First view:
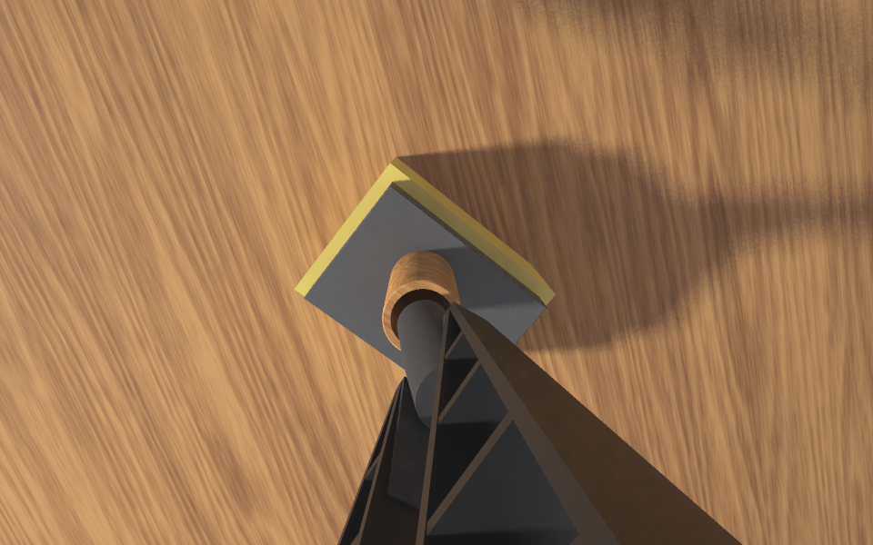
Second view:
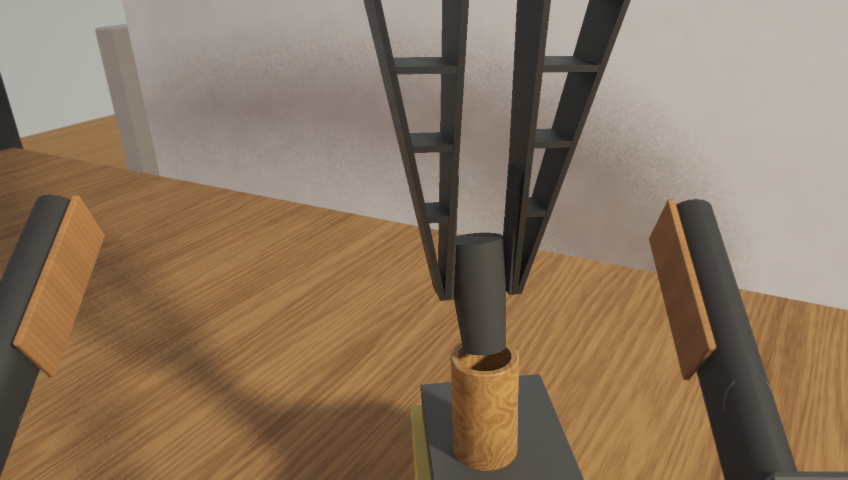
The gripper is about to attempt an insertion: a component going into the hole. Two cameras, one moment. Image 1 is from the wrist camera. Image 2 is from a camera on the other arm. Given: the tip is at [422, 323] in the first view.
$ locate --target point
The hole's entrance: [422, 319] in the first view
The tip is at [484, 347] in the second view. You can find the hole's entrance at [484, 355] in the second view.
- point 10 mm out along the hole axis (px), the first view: [422, 332]
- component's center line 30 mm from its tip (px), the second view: [476, 257]
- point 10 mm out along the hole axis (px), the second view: [484, 329]
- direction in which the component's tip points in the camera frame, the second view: [0.10, 0.98, 0.20]
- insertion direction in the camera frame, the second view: [0.04, 0.91, 0.40]
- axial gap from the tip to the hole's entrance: 3 mm
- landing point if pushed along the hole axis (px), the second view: [484, 355]
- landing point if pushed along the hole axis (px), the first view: [422, 319]
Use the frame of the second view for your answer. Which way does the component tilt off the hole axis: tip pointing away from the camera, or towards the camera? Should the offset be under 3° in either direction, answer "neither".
towards
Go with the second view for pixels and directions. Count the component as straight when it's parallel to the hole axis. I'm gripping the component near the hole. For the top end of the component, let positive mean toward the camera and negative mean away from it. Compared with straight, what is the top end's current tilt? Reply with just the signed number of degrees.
-12
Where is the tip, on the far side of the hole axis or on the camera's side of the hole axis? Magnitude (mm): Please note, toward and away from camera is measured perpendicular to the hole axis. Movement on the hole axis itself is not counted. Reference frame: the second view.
0 mm
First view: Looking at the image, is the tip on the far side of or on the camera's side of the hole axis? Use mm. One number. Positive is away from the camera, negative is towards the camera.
0
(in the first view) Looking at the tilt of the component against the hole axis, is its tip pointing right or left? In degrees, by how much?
left, 11°
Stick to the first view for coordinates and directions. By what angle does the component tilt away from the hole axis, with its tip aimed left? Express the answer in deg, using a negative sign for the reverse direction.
+11
